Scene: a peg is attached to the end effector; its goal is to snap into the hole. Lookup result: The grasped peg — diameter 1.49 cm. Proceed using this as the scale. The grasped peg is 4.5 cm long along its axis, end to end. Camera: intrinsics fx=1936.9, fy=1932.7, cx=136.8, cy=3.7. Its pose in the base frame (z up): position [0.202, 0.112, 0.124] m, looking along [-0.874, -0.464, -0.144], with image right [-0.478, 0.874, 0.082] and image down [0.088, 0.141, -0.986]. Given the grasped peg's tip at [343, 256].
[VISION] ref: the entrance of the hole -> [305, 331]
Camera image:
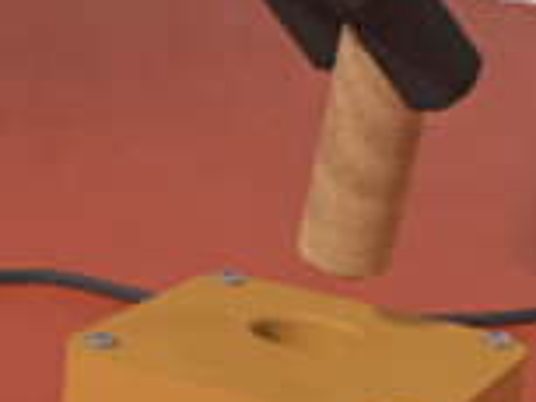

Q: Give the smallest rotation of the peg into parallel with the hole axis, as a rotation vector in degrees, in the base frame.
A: [11, -11, 0]

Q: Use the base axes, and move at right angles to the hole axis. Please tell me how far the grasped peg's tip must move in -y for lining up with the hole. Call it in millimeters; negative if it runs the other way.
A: 3.4

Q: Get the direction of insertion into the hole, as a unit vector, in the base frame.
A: [0.00, 0.00, -1.00]

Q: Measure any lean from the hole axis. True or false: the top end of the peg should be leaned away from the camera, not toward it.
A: True

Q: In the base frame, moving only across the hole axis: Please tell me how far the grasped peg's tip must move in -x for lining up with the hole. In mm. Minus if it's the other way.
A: -4.2

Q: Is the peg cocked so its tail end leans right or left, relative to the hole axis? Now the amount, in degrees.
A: Right, 6°

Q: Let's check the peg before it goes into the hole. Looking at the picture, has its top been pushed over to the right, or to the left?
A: Right

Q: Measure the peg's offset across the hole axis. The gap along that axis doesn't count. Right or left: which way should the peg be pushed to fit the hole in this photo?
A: It should be pushed to the left.

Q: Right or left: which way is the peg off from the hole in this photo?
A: It's off to the right.

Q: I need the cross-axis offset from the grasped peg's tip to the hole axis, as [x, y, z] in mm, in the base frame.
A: [4.2, -3.4, 0.0]
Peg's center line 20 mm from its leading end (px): [368, 145]
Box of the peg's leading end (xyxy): [302, 234, 384, 278]
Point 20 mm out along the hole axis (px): [318, 207]
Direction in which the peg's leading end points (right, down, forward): [-0.15, 0.91, 0.40]
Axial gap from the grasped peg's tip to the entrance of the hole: 12.0 mm
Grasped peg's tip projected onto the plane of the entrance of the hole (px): [336, 329]
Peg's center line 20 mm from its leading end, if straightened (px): [356, 132]
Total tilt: 16°
